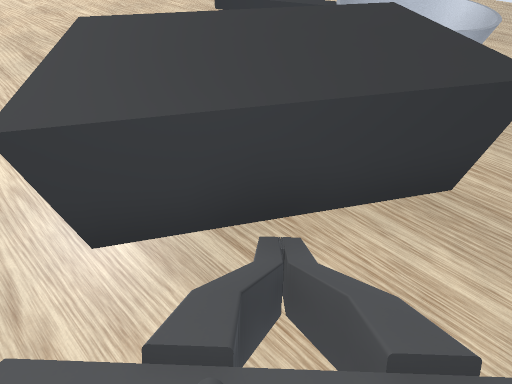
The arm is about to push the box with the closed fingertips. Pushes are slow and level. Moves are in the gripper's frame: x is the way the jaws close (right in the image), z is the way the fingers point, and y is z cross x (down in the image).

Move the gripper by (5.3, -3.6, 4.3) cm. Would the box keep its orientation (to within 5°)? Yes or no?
No
